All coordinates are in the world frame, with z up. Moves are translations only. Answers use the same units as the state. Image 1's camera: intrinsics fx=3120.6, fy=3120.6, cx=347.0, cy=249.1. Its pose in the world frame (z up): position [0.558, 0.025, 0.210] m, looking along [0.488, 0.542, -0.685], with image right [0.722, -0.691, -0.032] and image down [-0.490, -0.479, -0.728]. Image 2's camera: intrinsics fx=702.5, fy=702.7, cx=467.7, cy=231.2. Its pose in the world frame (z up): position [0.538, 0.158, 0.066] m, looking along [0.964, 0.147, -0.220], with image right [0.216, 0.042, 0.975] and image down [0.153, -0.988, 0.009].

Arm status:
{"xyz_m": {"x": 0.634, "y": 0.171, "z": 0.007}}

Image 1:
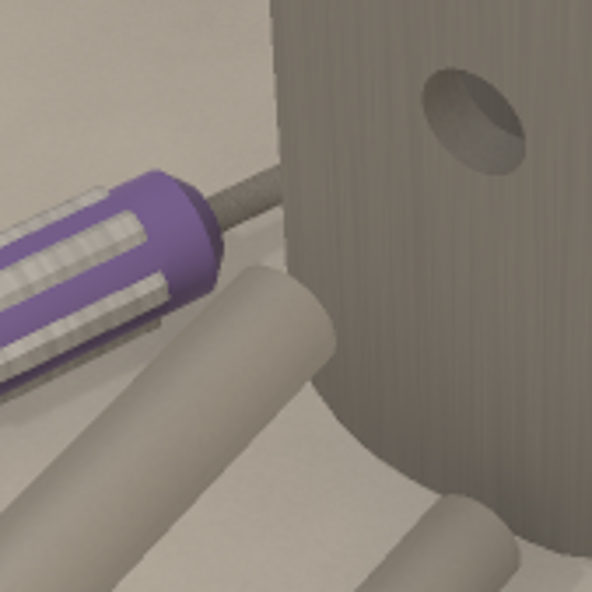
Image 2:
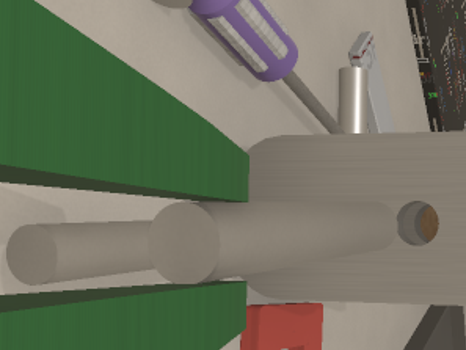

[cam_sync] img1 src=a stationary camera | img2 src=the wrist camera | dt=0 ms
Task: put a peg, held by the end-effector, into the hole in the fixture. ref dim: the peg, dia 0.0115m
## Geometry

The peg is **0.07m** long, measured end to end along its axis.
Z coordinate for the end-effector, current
0.007
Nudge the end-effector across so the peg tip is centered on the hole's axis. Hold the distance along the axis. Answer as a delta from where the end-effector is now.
{"x": 0.000, "y": 0.001, "z": 0.001}
